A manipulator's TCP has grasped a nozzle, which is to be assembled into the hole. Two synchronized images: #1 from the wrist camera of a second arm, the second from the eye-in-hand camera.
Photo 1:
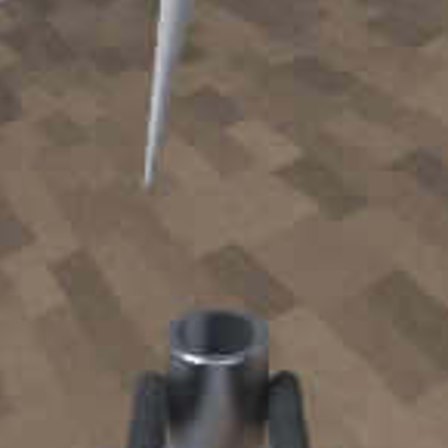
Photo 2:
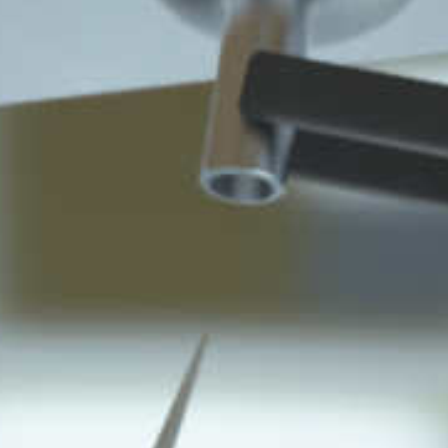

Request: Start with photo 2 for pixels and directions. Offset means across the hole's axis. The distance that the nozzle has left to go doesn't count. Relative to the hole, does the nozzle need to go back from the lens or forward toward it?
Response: Forward toward the lens, 11 mm.
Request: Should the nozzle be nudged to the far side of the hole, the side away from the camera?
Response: No
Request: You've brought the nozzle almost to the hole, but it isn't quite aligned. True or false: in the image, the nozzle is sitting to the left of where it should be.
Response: True
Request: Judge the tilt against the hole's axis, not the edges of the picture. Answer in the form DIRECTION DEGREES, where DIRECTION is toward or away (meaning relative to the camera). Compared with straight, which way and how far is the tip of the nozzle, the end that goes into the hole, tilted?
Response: away 10.0
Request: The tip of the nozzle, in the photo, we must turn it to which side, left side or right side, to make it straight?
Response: left
